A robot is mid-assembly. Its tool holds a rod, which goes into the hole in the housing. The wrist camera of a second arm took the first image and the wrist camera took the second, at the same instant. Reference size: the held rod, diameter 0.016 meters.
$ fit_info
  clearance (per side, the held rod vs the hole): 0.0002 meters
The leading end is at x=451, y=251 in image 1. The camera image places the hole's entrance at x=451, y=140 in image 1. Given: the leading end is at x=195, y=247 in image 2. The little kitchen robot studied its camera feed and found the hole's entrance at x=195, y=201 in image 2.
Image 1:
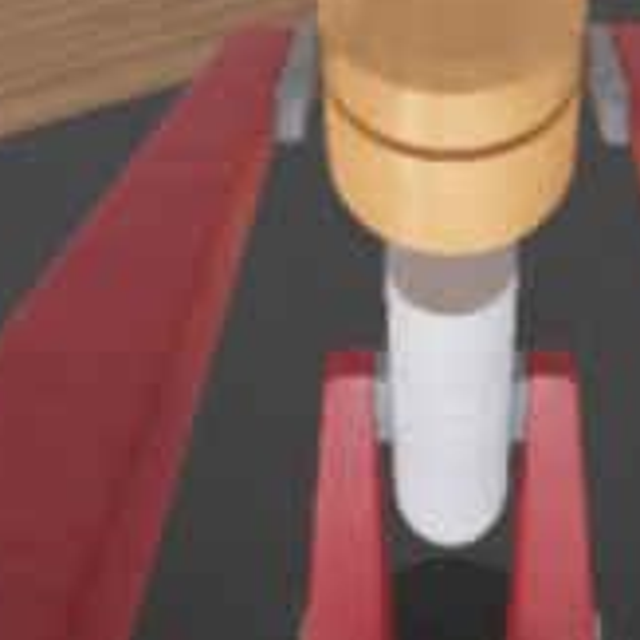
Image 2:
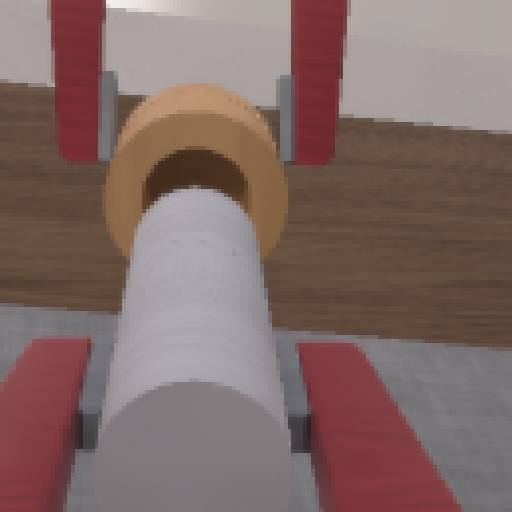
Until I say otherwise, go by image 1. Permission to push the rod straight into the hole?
Yes. It's lined up and straight, so guide it straight in.
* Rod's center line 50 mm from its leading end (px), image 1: x=450, y=475
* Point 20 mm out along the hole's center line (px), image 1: x=451, y=255
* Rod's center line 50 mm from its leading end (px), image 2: x=193, y=470
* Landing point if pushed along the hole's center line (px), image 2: x=195, y=201
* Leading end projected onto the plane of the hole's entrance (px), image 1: x=451, y=140
